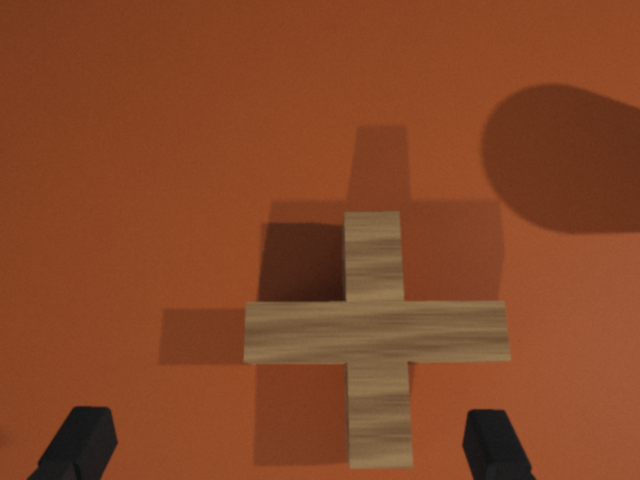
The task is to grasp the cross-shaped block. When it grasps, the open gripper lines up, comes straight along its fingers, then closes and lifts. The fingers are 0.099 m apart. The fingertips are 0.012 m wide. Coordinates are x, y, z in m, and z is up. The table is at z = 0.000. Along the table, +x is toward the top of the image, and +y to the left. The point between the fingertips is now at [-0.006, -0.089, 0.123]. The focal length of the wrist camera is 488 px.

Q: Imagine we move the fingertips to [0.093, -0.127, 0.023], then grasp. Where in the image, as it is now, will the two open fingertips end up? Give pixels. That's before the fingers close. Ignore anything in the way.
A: [282, 213] and [467, 214]

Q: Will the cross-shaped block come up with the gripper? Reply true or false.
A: true

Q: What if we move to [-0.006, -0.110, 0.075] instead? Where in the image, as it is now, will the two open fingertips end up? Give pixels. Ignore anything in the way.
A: [223, 414] and [485, 416]
